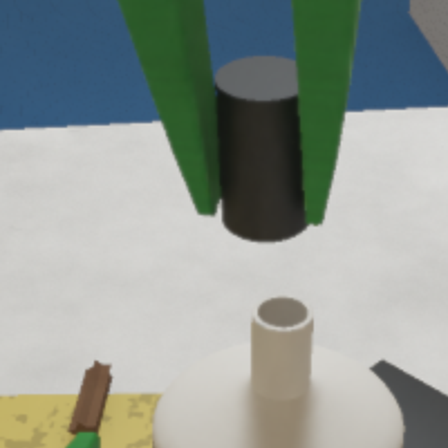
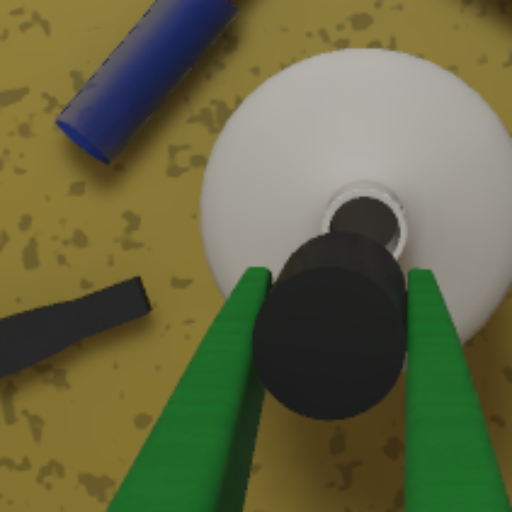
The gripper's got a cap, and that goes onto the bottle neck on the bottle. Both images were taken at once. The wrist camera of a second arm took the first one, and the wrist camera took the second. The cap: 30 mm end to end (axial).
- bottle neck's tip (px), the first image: (282, 312)
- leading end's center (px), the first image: (266, 218)
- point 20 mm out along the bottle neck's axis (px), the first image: (285, 232)
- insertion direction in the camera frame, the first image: [-0.06, 0.81, 0.58]
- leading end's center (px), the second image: (341, 296)
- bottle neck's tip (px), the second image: (364, 232)
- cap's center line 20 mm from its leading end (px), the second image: (333, 326)
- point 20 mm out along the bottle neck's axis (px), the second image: (364, 248)
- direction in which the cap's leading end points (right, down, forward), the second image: [0.01, -0.03, 1.00]
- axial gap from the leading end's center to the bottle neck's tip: 26 mm
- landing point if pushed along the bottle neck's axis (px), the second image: (344, 269)
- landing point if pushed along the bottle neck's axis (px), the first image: (264, 326)
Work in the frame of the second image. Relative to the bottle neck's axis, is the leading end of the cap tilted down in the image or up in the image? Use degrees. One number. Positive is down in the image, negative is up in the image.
-1
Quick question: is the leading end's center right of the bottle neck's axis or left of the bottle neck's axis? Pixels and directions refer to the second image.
left
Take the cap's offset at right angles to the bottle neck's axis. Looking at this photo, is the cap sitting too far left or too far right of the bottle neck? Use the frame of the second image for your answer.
It's sitting too far left.
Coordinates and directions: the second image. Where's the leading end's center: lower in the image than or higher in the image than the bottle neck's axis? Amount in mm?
6 mm lower
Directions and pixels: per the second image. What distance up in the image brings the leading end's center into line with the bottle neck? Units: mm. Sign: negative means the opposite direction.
6
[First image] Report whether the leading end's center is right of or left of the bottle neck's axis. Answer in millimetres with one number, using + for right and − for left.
-4
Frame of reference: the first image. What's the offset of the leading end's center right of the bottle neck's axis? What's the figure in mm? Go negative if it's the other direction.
-4
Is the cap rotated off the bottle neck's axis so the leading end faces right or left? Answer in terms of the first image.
right
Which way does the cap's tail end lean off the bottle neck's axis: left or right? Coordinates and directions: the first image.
left
